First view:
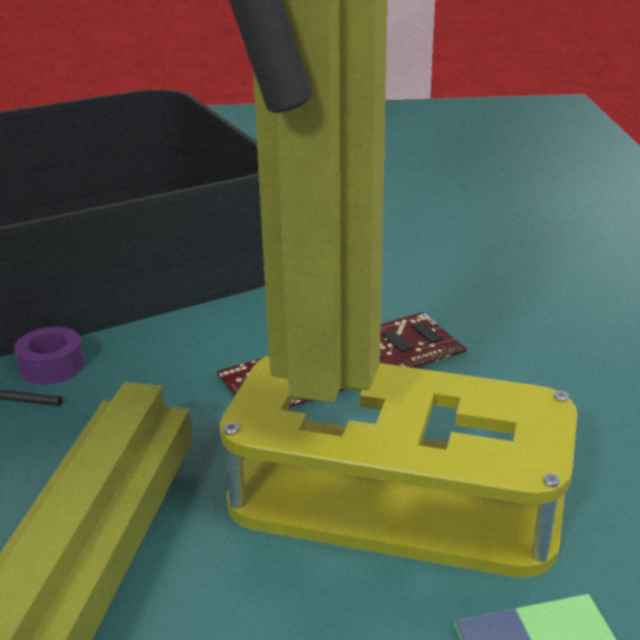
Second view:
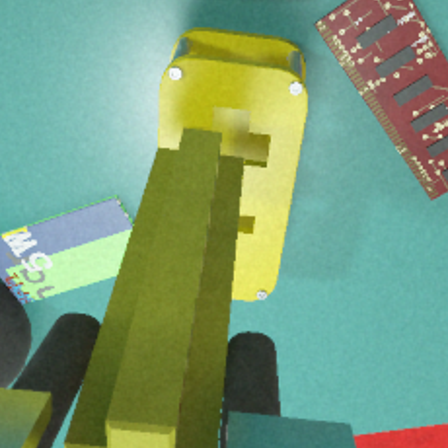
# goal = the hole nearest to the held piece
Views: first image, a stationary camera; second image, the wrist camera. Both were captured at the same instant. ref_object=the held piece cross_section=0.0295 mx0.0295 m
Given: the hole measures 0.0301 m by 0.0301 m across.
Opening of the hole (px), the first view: (333, 404)
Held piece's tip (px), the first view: (325, 373)
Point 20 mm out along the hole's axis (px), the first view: (332, 349)
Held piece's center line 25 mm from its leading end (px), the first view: (324, 298)
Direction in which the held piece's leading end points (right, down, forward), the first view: [-0.01, 0.84, 0.55]
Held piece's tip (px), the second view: (200, 167)
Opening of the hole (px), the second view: (228, 146)
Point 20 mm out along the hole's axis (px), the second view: (224, 174)
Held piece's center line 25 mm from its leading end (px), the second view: (192, 206)
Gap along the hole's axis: 17.2 mm
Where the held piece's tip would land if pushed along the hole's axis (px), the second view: (205, 144)
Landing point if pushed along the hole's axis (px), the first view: (326, 420)
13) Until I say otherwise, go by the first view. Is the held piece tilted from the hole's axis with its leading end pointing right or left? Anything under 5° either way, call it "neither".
neither
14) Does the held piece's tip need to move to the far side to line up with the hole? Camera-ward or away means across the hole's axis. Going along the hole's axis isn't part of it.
Yes
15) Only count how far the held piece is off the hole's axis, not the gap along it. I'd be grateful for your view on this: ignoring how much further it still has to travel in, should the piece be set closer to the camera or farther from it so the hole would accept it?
farther
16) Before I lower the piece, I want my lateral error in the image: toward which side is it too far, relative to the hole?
The left.
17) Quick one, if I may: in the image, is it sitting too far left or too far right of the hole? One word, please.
left
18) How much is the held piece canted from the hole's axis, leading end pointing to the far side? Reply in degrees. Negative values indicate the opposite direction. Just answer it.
0.0
